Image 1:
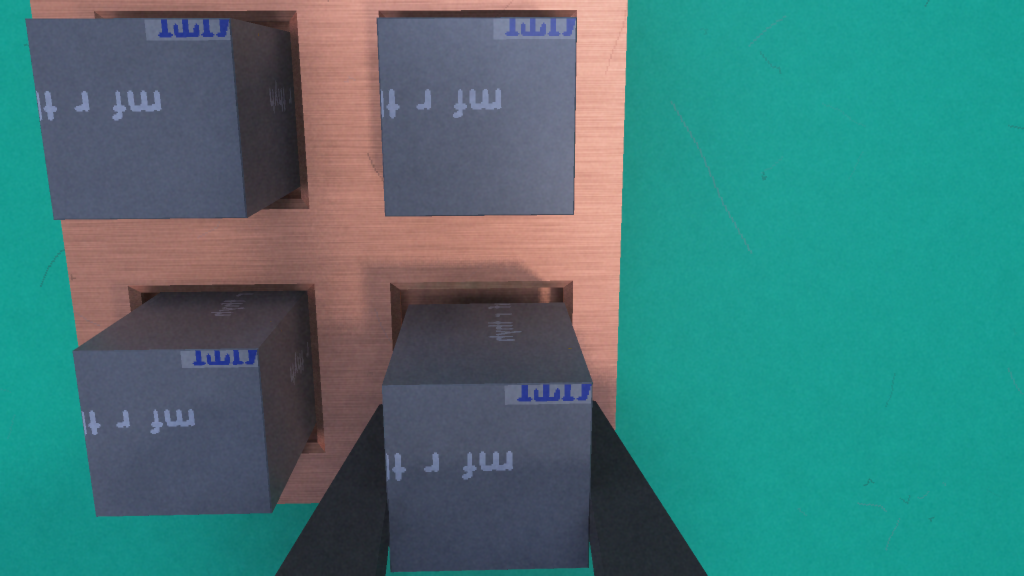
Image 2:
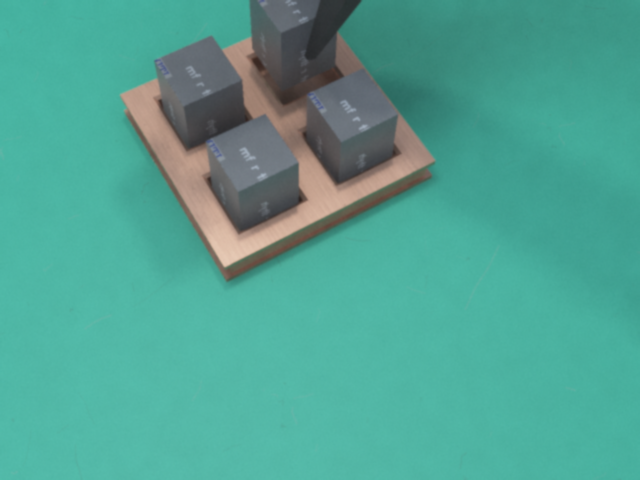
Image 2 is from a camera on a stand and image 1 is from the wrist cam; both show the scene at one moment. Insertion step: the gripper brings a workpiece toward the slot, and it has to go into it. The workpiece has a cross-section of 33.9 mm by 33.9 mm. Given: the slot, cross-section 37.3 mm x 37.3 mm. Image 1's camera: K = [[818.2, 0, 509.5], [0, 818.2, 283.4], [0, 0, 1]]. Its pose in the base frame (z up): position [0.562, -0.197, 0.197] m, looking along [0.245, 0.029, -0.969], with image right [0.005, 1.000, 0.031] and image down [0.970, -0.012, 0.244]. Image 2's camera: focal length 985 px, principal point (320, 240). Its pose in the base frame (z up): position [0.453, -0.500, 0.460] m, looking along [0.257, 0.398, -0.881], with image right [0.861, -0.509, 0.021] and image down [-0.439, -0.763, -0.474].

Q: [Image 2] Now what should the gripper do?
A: It's lined up and straight, so slide it straight in.
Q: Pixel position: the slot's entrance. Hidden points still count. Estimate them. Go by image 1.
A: (483, 368)
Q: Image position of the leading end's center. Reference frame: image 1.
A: (487, 376)
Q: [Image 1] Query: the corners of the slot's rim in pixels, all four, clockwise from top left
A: (399, 291), (564, 289), (562, 441), (405, 443)
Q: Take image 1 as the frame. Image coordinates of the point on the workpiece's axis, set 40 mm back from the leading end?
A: (488, 457)
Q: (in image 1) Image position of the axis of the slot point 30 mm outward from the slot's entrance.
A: (482, 420)
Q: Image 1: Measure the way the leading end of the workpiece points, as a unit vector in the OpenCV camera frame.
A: [-0.03, -0.24, 0.97]
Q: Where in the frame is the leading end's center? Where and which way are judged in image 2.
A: (293, 57)
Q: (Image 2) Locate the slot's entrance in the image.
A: (295, 66)
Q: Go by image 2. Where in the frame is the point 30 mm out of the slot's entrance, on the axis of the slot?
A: (295, 31)
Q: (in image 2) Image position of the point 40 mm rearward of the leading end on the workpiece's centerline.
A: (293, 9)
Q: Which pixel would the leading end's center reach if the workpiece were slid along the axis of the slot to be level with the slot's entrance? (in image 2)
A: (293, 66)
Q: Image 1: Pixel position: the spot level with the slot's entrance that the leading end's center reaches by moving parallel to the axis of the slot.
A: (487, 365)
